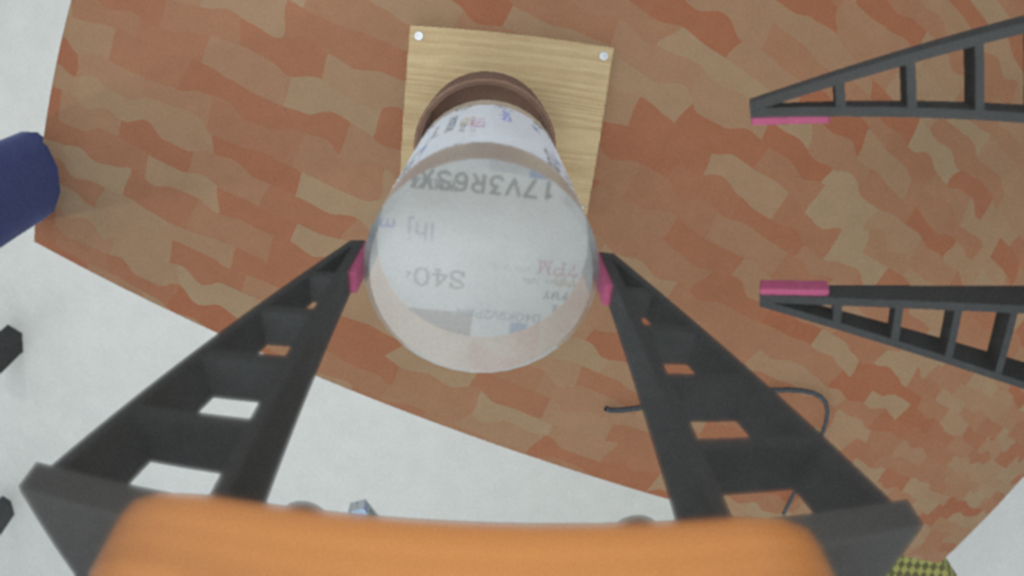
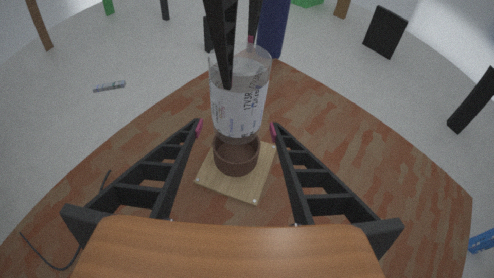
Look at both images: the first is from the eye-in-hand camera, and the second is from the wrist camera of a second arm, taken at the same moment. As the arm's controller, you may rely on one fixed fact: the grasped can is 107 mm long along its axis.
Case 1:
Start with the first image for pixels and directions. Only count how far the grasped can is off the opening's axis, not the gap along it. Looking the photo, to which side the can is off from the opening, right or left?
Right
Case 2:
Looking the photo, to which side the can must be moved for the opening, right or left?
Left
